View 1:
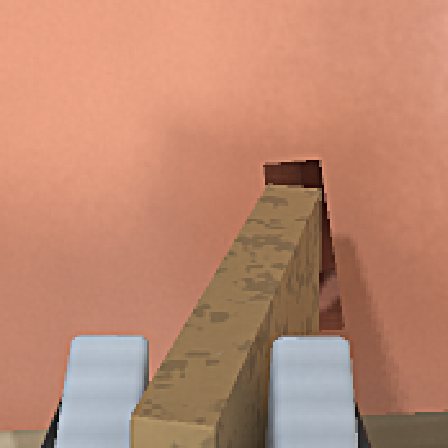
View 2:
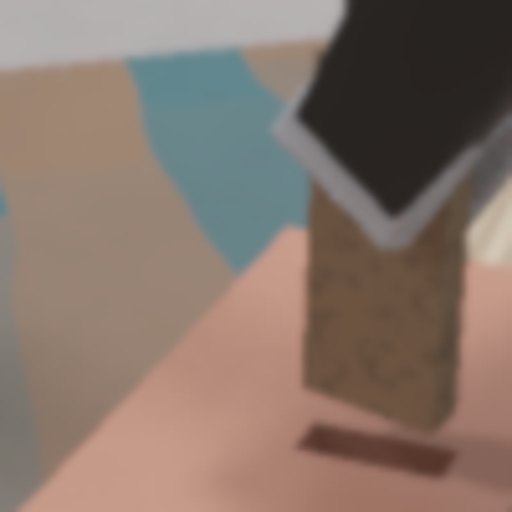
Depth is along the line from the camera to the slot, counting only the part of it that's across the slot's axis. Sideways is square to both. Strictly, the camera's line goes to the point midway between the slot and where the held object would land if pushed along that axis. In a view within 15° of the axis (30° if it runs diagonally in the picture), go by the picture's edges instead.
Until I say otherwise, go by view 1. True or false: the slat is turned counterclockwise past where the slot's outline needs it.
False
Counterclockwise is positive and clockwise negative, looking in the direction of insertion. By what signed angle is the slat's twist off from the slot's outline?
-10.1°
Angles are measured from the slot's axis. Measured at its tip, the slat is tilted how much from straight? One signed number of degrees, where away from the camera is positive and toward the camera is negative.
-1.9°
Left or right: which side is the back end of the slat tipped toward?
Right
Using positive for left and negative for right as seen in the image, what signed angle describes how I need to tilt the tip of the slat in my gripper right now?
-1.8°
